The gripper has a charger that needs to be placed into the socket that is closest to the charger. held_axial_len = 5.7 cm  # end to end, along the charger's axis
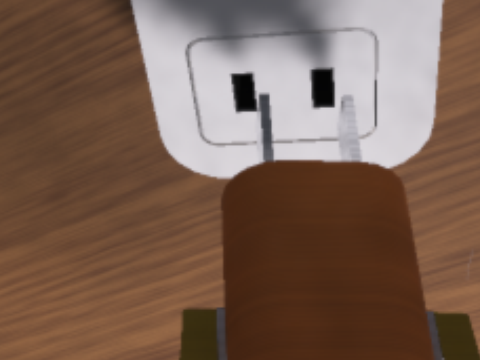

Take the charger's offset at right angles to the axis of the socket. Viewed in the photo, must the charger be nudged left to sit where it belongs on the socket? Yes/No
Yes
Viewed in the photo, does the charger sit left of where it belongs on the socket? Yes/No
No
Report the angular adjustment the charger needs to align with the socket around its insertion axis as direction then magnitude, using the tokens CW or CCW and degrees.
CCW 9.7
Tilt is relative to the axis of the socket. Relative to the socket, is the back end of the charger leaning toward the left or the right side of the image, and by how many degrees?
Toward the right side, 4.8 degrees
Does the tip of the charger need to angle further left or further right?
Further right
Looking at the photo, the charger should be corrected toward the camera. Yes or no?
No
